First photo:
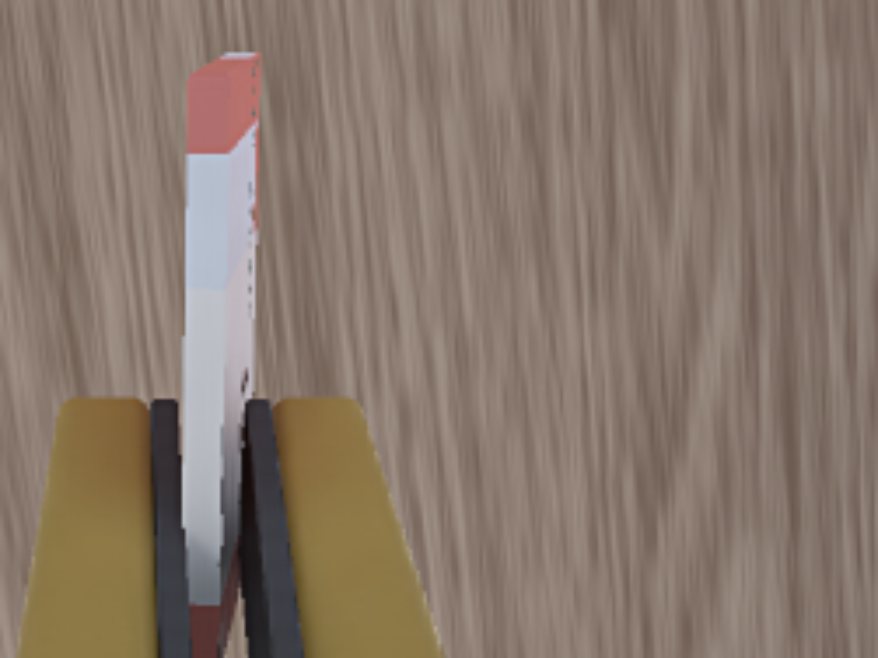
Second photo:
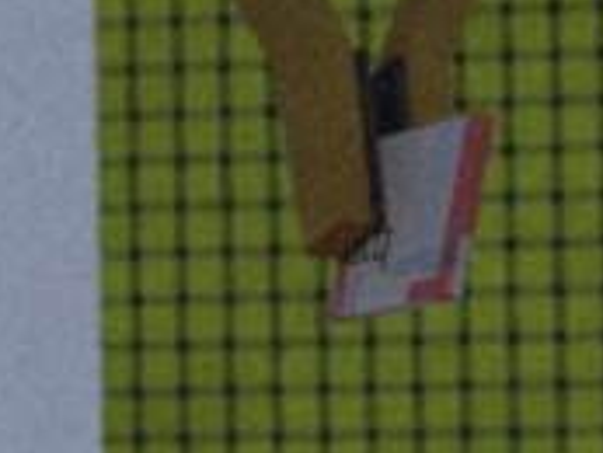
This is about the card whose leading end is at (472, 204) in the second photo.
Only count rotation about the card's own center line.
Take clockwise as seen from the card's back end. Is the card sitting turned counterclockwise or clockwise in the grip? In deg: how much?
counterclockwise, 7.8°

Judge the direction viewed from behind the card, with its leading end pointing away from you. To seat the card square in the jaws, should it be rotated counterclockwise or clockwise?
clockwise

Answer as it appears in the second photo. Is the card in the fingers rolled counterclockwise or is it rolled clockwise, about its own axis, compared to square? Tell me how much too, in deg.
clockwise, 7.8°

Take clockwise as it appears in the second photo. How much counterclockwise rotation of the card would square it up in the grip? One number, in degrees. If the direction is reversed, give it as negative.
7.8
